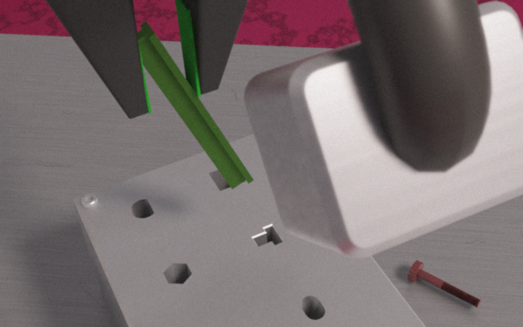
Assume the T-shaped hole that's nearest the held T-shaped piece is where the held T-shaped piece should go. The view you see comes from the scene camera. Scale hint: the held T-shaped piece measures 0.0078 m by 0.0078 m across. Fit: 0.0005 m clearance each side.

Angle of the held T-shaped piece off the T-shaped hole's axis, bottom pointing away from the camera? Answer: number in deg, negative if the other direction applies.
4

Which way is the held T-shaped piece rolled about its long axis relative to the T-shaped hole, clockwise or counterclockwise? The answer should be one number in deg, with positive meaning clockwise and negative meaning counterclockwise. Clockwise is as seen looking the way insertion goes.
0

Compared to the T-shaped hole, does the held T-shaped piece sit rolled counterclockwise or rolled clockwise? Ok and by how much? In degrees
0°

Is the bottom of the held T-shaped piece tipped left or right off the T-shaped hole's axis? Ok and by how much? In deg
right, 20°

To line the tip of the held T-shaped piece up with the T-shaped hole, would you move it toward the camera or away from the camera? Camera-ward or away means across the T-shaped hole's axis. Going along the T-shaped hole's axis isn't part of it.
away
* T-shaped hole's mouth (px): (266, 237)
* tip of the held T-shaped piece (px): (239, 180)
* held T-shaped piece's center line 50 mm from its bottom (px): (171, 81)
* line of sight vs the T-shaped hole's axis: 40°
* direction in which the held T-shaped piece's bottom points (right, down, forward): [0.38, 0.59, 0.71]
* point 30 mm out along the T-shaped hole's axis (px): (263, 180)

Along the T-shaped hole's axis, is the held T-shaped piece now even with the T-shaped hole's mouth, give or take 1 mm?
no
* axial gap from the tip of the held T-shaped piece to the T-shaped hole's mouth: 32.2 mm
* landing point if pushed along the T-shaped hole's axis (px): (245, 241)
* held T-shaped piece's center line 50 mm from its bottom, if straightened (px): (228, 61)
